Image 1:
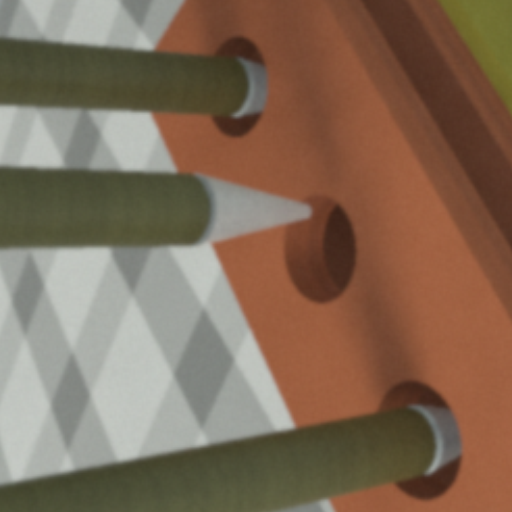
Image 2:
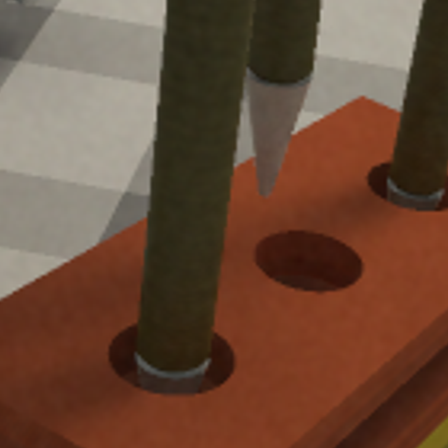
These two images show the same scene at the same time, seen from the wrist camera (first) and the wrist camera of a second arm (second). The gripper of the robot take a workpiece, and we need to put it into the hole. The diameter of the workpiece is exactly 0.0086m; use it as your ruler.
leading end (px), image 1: (306, 211)
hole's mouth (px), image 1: (318, 249)
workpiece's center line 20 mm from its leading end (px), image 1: (177, 209)
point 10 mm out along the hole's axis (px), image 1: (261, 252)
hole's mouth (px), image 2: (308, 260)
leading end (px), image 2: (264, 193)
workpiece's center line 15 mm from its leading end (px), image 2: (276, 91)
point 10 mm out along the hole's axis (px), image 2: (319, 196)
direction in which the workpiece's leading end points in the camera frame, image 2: [-0.17, 0.81, 0.57]
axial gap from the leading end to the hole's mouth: 7.2 mm
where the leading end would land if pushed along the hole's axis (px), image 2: (258, 239)
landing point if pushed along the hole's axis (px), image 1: (347, 210)
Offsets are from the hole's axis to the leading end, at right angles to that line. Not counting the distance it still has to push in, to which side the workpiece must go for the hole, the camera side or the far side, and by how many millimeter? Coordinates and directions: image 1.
To the far side, 6.1 mm.
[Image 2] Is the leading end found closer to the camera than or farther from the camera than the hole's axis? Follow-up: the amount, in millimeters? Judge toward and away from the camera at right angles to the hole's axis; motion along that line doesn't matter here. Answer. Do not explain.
3.3 mm farther
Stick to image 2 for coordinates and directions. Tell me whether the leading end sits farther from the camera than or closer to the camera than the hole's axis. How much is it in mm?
3.3 mm farther
